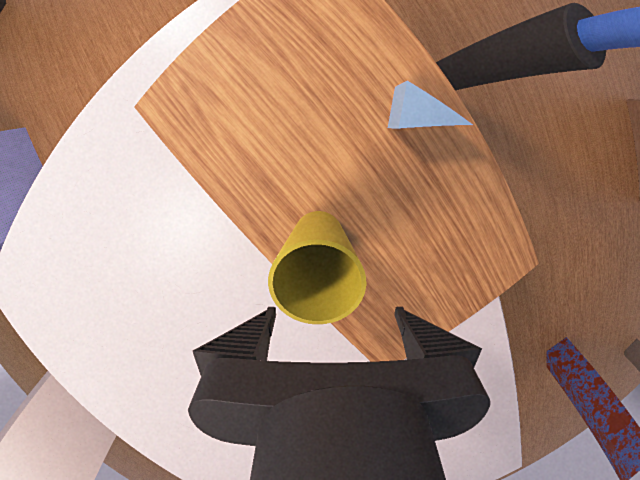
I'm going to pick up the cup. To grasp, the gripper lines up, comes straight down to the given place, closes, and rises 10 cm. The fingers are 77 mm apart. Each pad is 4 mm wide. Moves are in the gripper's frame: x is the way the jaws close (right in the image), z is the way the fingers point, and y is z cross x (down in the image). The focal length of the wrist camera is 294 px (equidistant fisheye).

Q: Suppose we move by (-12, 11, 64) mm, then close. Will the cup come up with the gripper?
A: Yes

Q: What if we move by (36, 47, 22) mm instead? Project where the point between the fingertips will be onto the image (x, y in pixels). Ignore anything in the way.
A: (377, 342)

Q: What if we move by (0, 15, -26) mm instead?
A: (336, 356)

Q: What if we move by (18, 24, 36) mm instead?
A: (356, 310)

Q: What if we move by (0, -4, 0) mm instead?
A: (336, 307)

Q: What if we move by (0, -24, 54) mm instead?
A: (333, 244)

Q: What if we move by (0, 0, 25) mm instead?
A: (334, 291)

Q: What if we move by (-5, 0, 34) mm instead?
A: (327, 285)

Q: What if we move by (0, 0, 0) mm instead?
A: (335, 311)
